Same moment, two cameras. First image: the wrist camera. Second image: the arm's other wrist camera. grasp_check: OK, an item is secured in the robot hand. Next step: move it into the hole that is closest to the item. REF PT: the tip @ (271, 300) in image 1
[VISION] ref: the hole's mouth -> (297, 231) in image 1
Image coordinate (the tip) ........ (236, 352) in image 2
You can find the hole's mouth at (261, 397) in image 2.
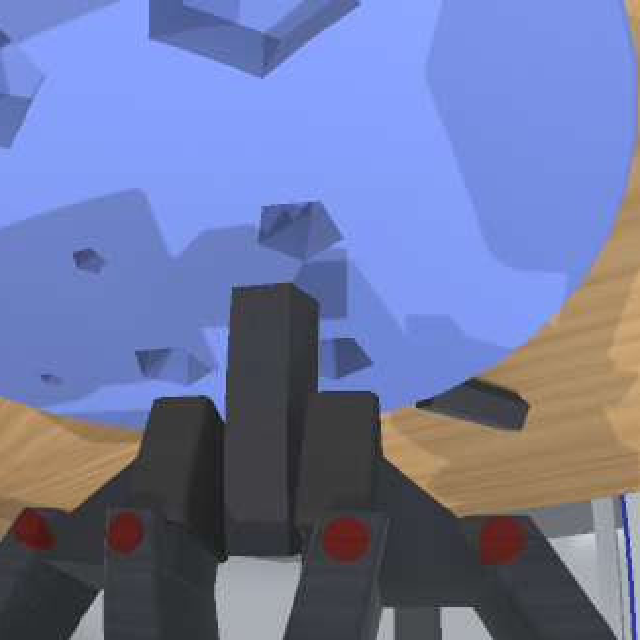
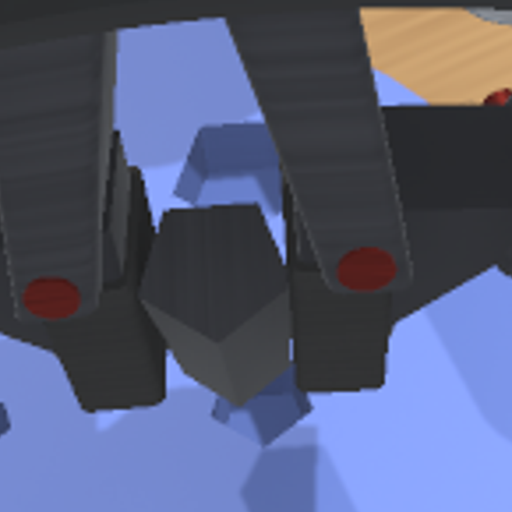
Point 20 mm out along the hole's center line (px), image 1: (282, 339)
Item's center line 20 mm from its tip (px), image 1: (266, 444)
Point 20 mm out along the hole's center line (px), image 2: (251, 325)
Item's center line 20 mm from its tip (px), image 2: (224, 309)
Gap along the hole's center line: 13.4 mm
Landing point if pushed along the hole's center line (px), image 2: (244, 398)
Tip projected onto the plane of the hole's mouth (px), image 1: (283, 232)
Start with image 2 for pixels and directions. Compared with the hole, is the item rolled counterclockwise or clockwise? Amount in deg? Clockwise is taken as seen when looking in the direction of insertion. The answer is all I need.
0 degrees
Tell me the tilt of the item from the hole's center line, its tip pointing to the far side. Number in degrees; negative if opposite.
15
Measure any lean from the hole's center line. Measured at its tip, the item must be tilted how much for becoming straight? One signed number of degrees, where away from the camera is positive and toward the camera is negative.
-15°
